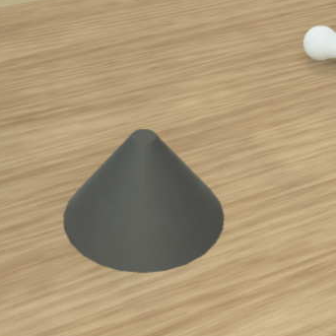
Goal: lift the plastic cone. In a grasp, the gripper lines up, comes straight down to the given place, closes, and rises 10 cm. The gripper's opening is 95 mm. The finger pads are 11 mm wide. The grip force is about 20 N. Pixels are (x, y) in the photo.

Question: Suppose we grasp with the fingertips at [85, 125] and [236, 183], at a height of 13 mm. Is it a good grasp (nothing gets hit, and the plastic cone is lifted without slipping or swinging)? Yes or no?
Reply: No
